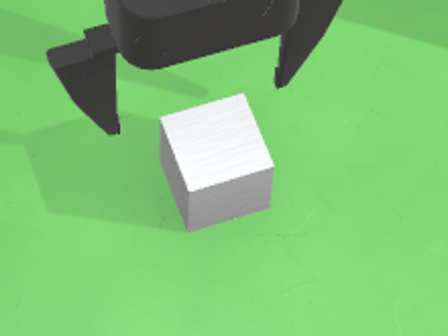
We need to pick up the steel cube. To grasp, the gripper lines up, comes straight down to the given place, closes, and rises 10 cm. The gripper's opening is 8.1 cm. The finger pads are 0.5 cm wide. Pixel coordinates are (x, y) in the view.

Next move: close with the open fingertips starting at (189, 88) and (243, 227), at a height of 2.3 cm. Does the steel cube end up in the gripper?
Yes
